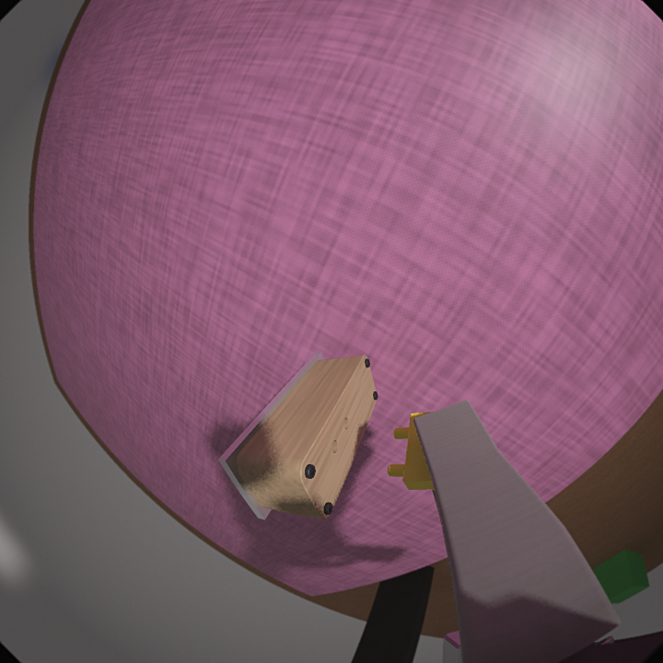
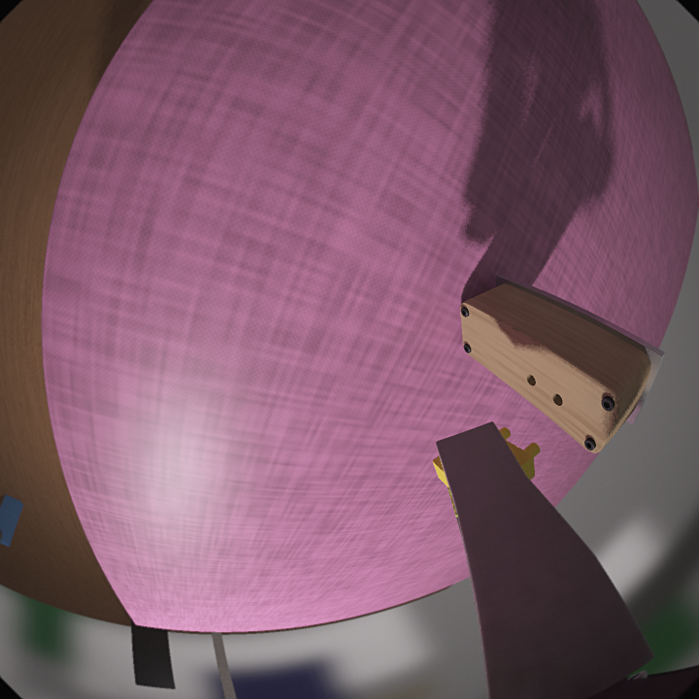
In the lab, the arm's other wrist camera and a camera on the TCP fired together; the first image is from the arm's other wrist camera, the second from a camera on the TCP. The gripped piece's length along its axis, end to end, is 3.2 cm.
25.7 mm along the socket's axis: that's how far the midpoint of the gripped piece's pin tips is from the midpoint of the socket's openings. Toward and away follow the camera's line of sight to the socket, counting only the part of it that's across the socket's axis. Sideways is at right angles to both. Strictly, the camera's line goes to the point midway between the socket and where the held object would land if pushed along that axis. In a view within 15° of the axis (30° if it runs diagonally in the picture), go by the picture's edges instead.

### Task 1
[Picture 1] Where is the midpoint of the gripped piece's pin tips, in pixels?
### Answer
[391, 451]
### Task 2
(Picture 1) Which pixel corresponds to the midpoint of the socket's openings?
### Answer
[340, 434]
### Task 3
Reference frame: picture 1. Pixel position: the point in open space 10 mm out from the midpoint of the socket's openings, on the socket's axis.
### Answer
[361, 434]
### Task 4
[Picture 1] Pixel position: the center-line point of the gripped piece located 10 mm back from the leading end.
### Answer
[417, 450]
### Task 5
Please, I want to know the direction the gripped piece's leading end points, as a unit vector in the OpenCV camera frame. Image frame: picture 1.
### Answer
[-0.88, 0.16, 0.45]
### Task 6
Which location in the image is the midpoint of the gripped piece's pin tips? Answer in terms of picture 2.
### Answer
[521, 438]
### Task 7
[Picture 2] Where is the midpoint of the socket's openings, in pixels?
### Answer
[544, 389]
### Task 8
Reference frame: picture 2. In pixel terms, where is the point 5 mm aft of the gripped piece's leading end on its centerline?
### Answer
[512, 446]
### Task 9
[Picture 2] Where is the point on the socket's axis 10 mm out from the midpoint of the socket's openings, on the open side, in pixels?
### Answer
[529, 400]
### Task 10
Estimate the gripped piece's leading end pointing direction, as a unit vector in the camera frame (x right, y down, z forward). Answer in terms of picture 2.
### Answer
[0.88, -0.44, 0.16]
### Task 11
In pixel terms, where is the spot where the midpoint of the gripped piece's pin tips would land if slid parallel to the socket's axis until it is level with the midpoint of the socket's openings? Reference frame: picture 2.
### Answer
[563, 405]
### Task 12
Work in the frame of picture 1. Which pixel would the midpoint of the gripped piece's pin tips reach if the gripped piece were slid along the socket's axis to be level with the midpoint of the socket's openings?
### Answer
[331, 450]
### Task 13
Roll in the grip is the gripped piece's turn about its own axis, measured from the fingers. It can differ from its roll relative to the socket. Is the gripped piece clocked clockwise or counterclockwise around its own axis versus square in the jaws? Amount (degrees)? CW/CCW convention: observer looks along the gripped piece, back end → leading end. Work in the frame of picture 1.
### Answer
Counterclockwise, 10 degrees
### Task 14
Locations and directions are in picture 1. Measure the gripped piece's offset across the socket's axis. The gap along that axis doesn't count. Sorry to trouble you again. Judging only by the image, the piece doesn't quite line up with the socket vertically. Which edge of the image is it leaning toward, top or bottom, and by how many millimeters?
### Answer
Bottom, 7.3 mm
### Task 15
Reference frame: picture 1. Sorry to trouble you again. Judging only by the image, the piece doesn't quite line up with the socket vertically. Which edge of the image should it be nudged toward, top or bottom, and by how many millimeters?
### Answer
Top, 7.3 mm
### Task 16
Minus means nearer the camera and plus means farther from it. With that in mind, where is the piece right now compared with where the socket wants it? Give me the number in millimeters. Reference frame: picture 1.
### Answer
-9.0 mm
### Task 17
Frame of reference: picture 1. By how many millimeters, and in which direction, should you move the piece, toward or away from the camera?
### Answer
9.0 mm away from the camera
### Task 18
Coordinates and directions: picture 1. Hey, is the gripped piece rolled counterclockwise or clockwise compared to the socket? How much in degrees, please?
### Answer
Counterclockwise, 19 degrees
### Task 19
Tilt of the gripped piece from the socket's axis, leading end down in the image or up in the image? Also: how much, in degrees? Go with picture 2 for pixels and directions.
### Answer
Up, 3 degrees
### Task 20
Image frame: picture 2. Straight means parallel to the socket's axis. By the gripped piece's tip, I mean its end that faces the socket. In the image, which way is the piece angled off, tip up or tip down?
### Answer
Tip up
